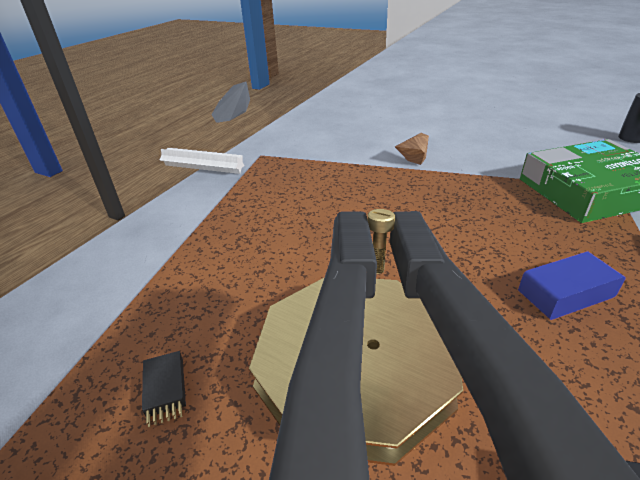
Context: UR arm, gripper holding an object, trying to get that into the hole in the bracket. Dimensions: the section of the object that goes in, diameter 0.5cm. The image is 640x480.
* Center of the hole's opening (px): [373, 344]
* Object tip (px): [377, 270]
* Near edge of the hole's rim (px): [373, 349]
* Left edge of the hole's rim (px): [366, 343]
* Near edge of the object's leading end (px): [377, 274]
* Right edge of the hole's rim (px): [379, 345]
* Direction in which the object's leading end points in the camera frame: [0.01, 0.88, 0.48]
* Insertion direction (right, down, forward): [0.04, 0.80, 0.60]
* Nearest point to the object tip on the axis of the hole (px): [377, 270]
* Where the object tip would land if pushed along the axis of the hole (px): [373, 344]
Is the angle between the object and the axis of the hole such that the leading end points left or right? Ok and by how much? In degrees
0.5° left
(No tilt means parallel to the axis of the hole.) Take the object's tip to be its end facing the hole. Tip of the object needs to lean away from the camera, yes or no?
Yes
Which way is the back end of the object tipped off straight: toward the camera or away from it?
The back end is tipped away from the camera.
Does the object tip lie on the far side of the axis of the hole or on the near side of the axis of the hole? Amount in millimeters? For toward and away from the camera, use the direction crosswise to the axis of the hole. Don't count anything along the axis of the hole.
0.2 mm to the near side
